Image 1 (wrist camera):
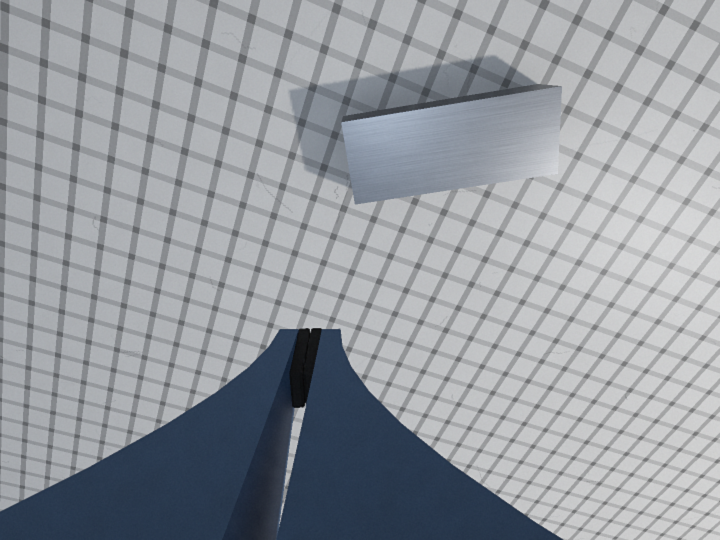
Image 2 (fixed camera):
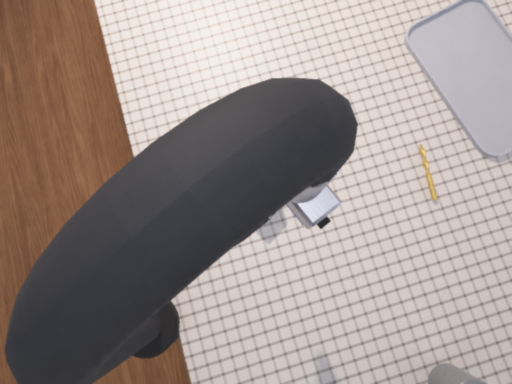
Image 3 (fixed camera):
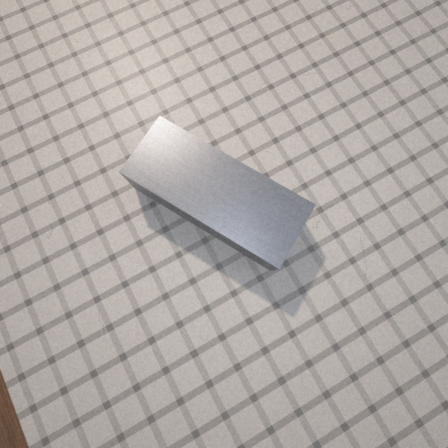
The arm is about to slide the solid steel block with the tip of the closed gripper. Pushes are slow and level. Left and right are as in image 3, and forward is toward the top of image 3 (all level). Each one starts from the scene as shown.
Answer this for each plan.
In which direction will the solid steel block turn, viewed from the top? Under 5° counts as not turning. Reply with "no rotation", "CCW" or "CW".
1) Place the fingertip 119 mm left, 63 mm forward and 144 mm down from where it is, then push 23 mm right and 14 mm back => no rotation
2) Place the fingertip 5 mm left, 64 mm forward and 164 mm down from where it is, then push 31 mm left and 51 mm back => CW
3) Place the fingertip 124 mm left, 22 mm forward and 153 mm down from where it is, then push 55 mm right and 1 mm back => CW
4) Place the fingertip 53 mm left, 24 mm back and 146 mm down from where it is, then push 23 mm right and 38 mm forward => CCW
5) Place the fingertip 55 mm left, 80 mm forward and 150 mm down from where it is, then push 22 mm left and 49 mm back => CCW
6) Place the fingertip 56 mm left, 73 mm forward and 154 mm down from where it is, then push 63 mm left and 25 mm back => CCW
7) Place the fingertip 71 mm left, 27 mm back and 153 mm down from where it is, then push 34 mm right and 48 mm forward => CCW
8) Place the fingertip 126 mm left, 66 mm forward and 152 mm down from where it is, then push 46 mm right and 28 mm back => no rotation
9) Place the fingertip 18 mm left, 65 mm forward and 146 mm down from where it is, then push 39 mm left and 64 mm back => CW
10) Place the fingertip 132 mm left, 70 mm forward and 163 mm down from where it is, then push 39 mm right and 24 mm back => no rotation
